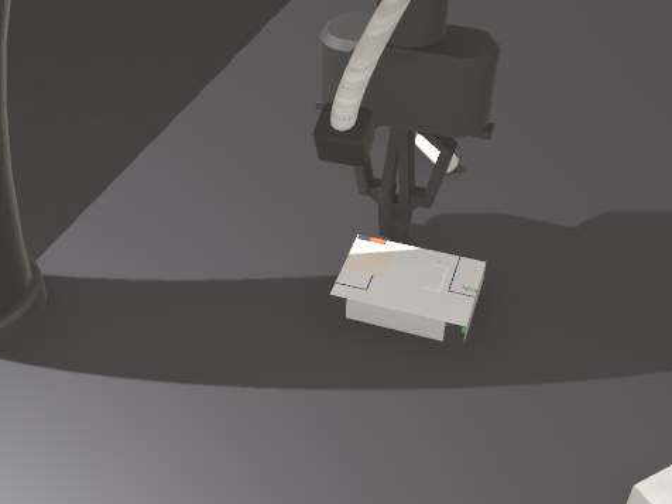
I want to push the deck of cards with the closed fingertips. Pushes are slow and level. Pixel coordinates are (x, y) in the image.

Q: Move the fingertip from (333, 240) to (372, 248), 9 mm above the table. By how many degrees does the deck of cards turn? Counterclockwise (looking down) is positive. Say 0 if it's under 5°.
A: -12
